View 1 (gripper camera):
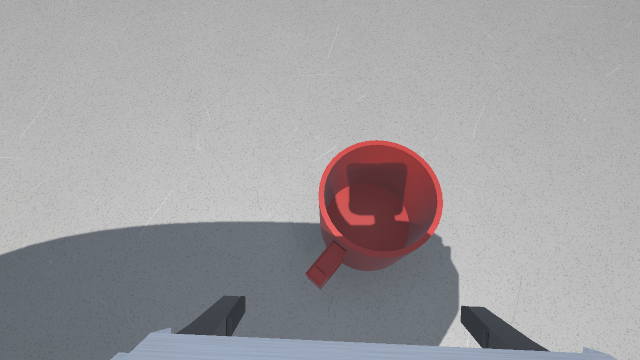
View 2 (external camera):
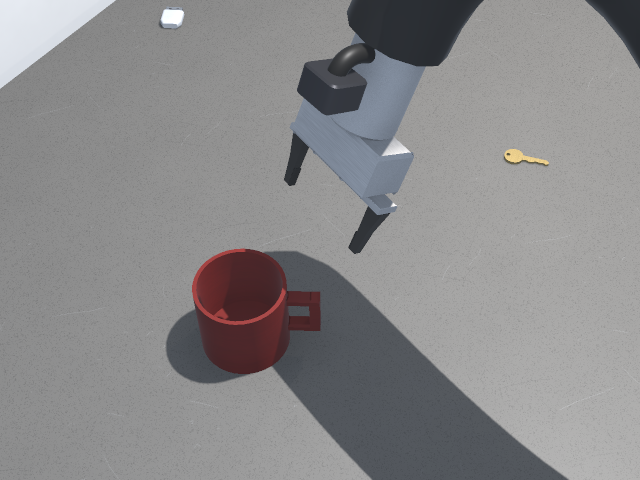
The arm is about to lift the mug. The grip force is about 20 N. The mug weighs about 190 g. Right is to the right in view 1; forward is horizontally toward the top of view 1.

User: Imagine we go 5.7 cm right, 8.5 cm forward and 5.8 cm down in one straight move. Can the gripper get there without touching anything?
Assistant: Yes
